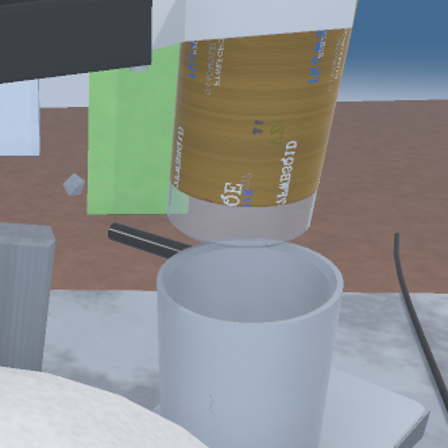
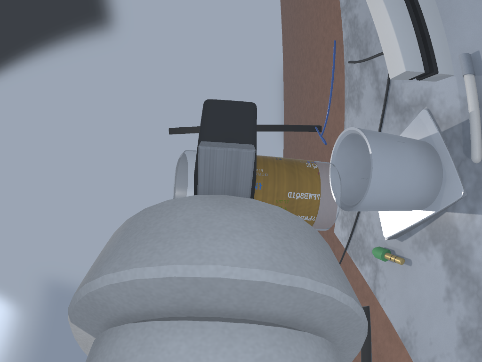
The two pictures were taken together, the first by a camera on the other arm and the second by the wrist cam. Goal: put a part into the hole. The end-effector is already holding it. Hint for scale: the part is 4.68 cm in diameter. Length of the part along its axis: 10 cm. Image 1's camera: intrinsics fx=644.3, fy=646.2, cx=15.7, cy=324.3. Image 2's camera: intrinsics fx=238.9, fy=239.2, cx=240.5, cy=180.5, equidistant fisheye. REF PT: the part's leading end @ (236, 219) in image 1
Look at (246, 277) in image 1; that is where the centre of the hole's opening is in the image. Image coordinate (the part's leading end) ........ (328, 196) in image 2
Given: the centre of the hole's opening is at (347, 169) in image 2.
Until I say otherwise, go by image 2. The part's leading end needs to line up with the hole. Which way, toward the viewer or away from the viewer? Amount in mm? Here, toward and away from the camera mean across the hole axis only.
6 mm toward
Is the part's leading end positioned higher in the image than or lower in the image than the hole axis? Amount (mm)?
20 mm lower
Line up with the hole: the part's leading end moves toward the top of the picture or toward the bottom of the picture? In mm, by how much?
20 mm up
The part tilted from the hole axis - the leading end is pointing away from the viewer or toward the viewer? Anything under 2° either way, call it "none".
Toward
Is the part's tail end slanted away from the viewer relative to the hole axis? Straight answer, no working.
Yes
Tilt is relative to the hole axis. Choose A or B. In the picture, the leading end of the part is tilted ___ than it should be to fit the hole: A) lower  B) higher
A
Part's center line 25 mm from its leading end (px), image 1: (246, 148)
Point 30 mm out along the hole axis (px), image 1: (251, 190)
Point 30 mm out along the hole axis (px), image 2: (308, 165)
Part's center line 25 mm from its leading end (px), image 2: (294, 194)
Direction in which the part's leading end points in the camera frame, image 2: [1.00, 0.08, 0.02]
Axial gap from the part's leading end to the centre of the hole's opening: 11 mm
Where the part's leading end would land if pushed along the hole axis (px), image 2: (342, 197)
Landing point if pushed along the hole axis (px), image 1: (234, 248)
